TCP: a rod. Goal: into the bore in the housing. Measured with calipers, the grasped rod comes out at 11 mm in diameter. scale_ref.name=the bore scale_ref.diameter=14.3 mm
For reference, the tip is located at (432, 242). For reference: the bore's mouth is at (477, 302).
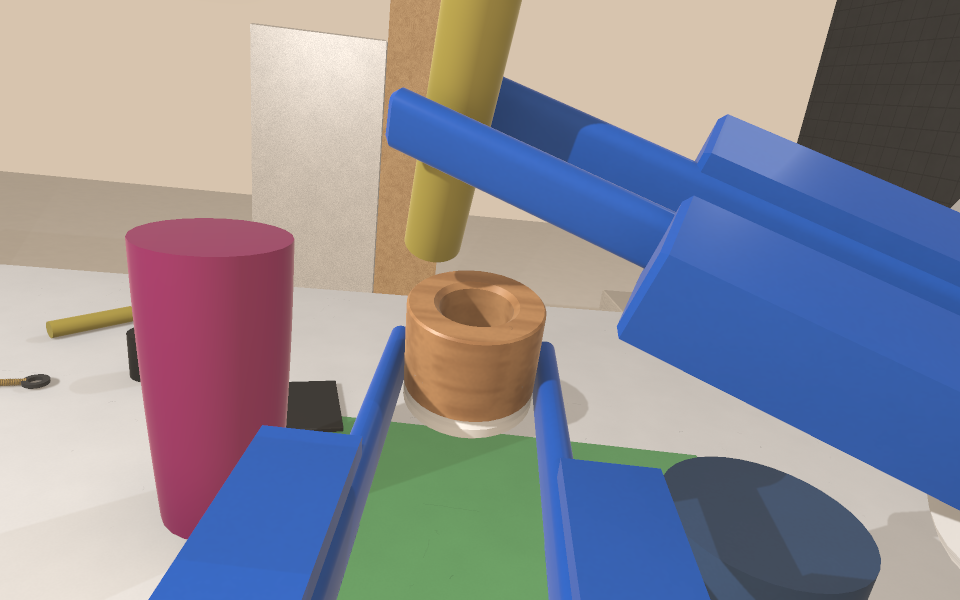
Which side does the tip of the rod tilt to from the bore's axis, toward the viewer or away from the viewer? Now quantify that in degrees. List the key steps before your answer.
If it were straight, the rod would be seen about 64° from end-on
It's seen about 48° from end-on
Its rear end leans 64 - 48 = 16° toward the viewer, so its tip points away from the viewer
So: 16 degrees away

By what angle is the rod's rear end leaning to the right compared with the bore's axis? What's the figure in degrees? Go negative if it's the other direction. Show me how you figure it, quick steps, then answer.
Tip at (432, 242)
30 mm back along its center line: (460, 104)
If it were straight, that would be at (442, 82)
The difference has a component of 20.9 px to the right
At about 6.11 px/mm, that's 20.9 / 6.11 = 3.4 mm
Its rear end leans asin(3.4 / 30) = 7° that way, so its tip points to the left
So: 7

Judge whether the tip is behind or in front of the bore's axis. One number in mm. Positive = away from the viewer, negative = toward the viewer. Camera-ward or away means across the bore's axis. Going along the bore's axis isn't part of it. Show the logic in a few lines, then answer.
Tip at (432, 242), bore at (477, 302)
Gap along the axis ≈ 7.5 mm
Pushed straight in, it lands at (430, 276)
Its miss has a component of 22.7 px away from the viewer
Scale that way ≈ 2.56 px/mm
Offset = 22.7 / 2.56 = 8.9 mm
So: 8.9

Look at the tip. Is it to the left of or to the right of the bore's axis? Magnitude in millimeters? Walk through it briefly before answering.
Tip at (432, 242), bore at (477, 302)
Gap along the axis ≈ 7.5 mm
Pushed straight in, it lands at (430, 276)
Its miss has a component of 48.5 px to the left
Scale that way ≈ 5.12 px/mm
Offset = 48.5 / 5.12 = 9.5 mm
So: 9.5 mm left
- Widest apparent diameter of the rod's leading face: 56 px
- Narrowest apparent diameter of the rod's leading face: 38 px
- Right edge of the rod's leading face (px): (460, 247)
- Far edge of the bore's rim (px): (477, 284)
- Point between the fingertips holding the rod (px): (415, 96)
